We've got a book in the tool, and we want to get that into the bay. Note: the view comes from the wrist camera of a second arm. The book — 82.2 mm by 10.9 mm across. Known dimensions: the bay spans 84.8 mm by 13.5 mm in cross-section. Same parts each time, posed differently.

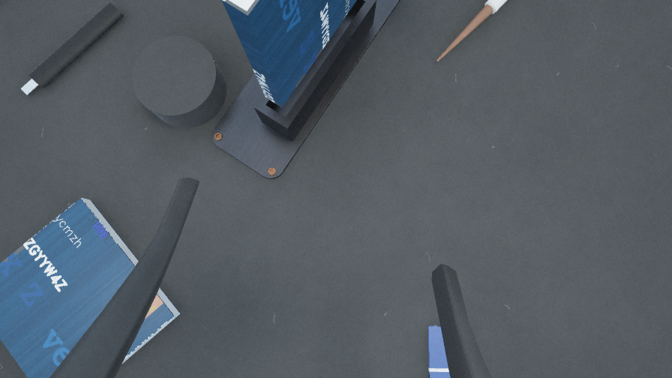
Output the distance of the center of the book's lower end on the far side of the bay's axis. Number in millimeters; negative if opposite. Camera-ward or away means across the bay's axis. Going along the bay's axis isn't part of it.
0.0

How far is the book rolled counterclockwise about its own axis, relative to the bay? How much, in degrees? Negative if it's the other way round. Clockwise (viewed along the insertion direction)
0.0

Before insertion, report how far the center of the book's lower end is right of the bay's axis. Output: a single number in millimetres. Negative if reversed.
0.0

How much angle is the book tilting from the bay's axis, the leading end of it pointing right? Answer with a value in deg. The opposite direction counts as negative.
0.0
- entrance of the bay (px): x=316, y=52
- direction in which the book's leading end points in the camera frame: [0.01, 0.16, 0.99]

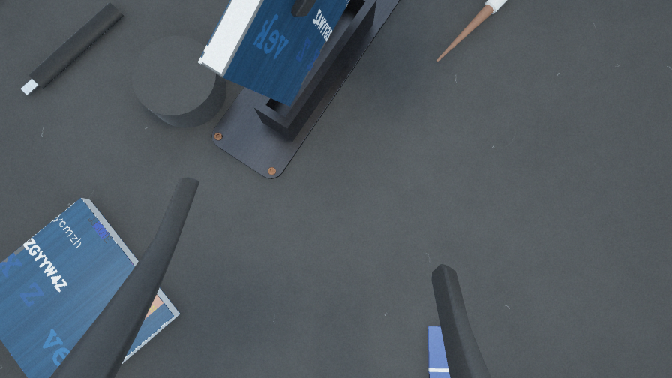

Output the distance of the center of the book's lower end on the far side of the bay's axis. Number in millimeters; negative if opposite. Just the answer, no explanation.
2.0

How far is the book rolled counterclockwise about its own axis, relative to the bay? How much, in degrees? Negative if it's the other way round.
0.8

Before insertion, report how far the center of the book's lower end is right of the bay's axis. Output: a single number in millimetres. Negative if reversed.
2.3

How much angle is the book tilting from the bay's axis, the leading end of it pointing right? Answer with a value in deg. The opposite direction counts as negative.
10.2
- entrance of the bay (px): x=316, y=52
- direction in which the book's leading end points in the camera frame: [0.16, -0.07, 0.98]

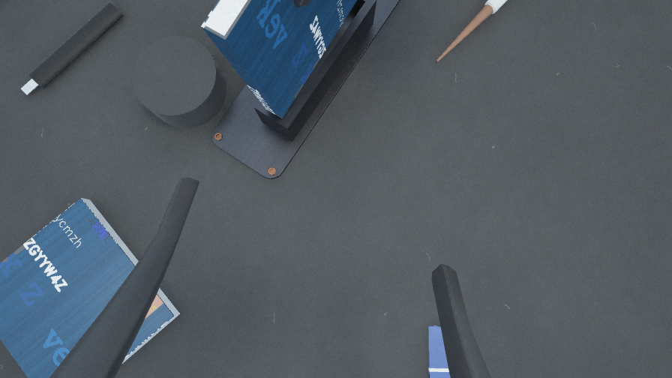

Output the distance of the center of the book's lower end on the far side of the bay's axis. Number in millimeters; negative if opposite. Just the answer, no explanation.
-2.6

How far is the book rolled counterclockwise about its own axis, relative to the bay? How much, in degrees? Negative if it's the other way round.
1.4

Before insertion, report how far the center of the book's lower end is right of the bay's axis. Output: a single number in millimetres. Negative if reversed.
-2.2

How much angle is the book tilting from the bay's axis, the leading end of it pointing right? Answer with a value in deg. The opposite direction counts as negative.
5.6
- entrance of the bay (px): x=316, y=52
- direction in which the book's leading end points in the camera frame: [0.10, 0.15, 0.98]

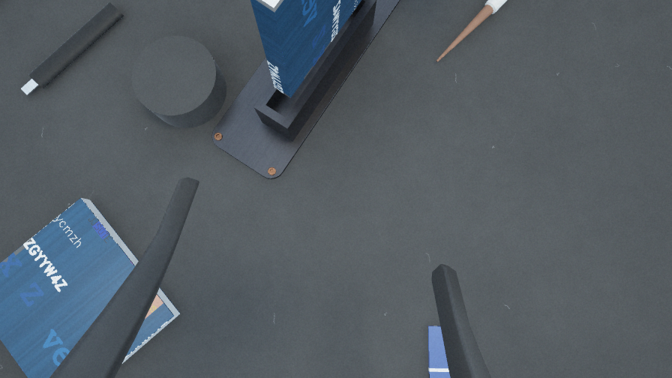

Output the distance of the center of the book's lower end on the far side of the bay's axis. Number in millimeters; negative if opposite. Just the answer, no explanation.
6.7

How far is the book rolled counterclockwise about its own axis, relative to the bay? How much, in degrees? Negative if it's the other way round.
-1.1

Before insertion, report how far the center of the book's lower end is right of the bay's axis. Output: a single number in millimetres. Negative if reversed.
5.1

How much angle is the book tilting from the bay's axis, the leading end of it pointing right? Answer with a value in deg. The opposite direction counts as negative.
-2.6
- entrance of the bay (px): x=316, y=52
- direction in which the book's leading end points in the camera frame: [-0.04, 0.13, 0.99]

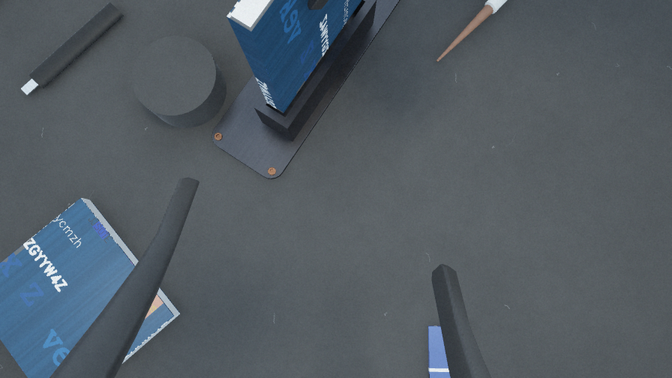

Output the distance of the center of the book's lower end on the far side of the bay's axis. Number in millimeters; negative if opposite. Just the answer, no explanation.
0.5

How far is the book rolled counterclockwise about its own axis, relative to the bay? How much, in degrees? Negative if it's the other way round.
0.0

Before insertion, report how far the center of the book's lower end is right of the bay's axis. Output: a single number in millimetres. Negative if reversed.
-0.6

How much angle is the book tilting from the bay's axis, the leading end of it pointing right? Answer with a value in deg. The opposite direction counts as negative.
0.2
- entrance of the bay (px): x=316, y=52
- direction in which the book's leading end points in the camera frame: [0.01, 0.15, 0.99]

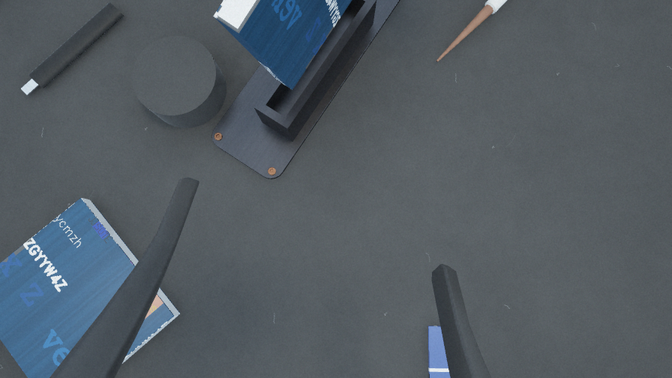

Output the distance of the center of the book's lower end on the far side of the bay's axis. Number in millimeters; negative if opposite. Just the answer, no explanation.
8.6

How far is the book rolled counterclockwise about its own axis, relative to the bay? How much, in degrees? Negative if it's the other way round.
-2.1

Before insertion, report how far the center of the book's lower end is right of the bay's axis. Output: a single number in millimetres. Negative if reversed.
6.9

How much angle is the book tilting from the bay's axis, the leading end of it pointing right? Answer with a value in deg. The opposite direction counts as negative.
6.3
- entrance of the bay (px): x=316, y=52
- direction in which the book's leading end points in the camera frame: [0.10, -0.01, 0.99]

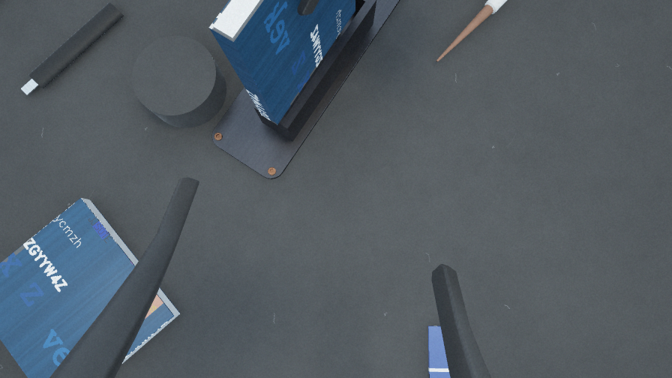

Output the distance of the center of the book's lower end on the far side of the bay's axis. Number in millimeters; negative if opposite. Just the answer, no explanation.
-6.1

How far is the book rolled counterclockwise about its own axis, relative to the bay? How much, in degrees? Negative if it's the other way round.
0.5

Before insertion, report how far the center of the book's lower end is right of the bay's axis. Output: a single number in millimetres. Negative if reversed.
-4.8

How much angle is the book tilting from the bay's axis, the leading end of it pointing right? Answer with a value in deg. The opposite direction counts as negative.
1.8
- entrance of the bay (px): x=316, y=52
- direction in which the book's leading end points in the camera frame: [0.04, 0.18, 0.98]

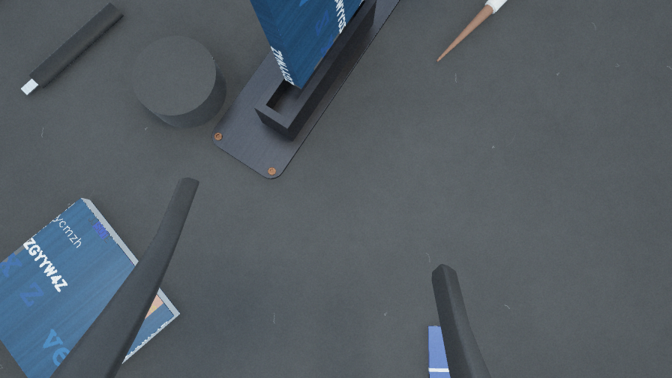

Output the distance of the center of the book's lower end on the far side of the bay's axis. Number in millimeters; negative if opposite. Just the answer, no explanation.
13.3

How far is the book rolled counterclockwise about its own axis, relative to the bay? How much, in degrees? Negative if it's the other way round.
0.0

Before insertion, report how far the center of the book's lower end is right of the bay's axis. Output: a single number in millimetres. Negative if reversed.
10.3

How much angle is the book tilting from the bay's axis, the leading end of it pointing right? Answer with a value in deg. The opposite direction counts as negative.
4.9
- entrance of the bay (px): x=316, y=52
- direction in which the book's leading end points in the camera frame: [0.10, 0.22, 0.97]
